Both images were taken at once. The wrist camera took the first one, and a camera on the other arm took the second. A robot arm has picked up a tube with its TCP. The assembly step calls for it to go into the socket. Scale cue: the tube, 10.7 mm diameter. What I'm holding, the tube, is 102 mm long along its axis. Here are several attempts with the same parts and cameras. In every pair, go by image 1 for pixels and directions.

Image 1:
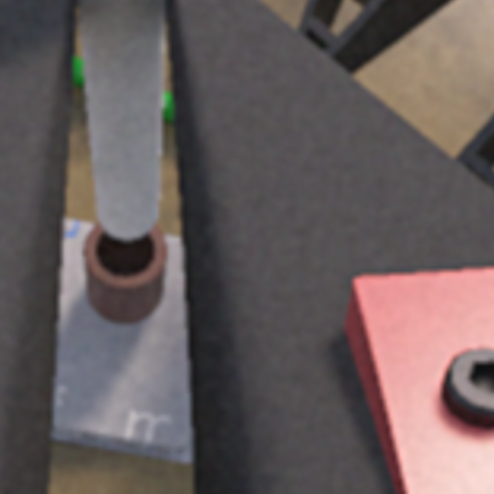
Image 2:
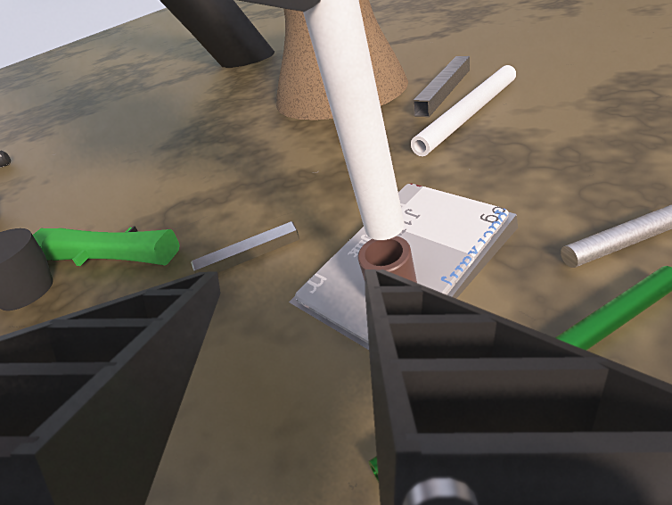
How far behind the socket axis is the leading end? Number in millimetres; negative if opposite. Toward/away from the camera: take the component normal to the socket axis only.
2.6

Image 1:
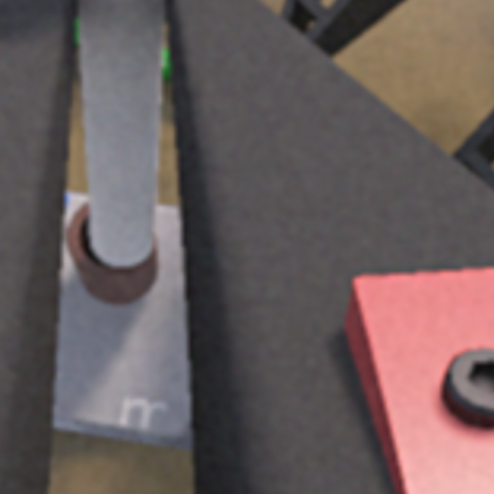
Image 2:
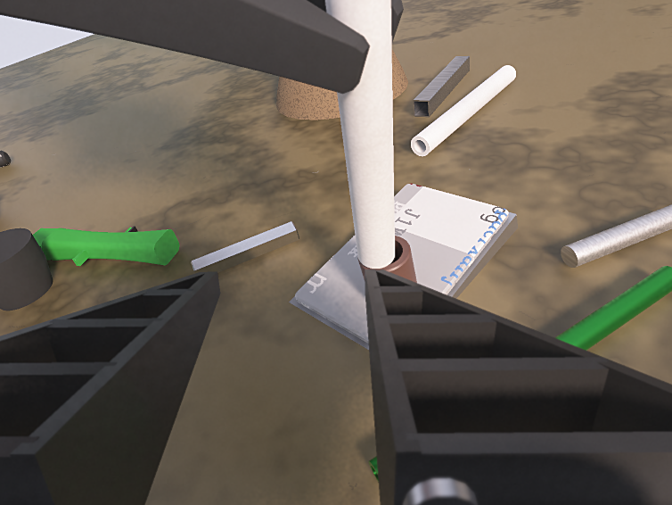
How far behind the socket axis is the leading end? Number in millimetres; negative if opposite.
-1.5
